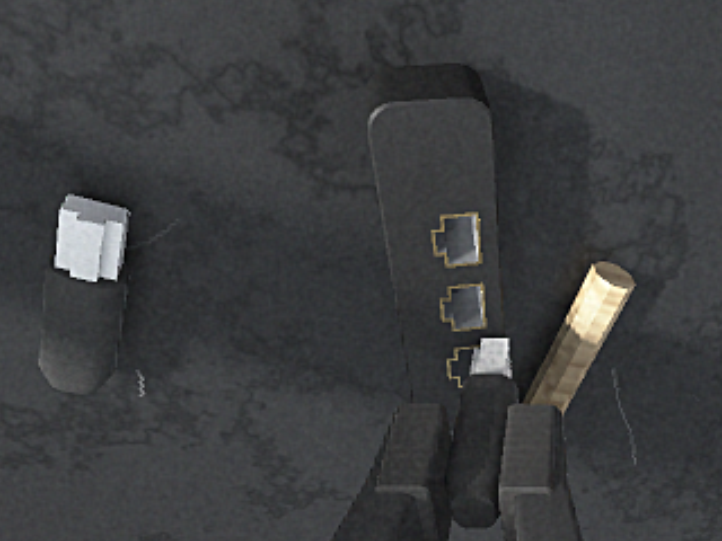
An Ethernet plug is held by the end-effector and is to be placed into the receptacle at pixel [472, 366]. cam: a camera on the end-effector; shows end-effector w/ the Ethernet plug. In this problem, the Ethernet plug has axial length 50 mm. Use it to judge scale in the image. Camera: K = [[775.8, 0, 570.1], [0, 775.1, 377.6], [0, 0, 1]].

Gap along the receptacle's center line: 1.4 mm
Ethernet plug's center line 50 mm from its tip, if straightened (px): [529, 511]
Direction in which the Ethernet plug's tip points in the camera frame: [0.02, -0.65, 0.76]
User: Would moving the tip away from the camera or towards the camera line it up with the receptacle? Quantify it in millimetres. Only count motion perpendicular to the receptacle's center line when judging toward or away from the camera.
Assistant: Away, 3.2 mm
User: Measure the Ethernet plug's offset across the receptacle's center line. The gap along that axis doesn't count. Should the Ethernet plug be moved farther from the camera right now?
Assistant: Yes
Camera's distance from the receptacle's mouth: 19.9 cm
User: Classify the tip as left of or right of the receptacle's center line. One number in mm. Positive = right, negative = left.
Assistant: 6.6
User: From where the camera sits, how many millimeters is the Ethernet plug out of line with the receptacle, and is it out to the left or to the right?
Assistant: 6.6 mm, to the right
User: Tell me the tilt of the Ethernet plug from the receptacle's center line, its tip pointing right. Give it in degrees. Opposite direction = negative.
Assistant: 13
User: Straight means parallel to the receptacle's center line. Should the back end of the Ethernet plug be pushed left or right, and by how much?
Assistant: Right, 13°
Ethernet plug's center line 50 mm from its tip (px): [473, 512]
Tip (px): [497, 355]
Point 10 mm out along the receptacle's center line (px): [477, 392]
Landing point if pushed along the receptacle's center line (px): [496, 352]
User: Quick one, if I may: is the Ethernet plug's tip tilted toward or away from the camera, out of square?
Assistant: Away
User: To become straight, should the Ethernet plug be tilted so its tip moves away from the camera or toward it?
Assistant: It should be tilted so its tip moves toward the camera.
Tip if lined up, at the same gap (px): [473, 370]
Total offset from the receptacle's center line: 7.3 mm
